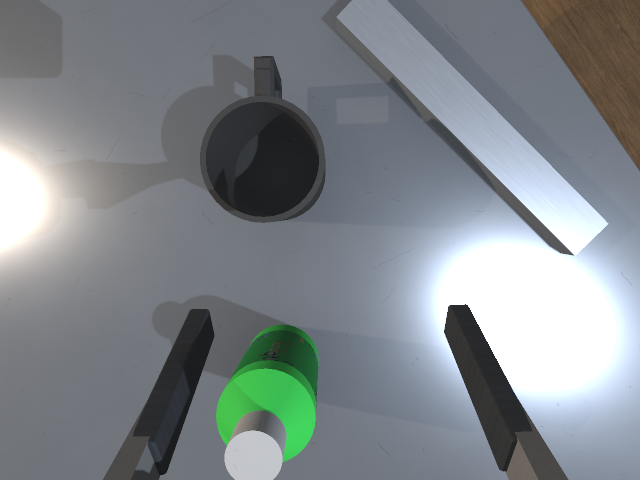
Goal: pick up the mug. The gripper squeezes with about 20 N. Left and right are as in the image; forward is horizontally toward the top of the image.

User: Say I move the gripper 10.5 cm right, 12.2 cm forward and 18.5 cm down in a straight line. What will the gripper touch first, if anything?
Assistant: The steel bar
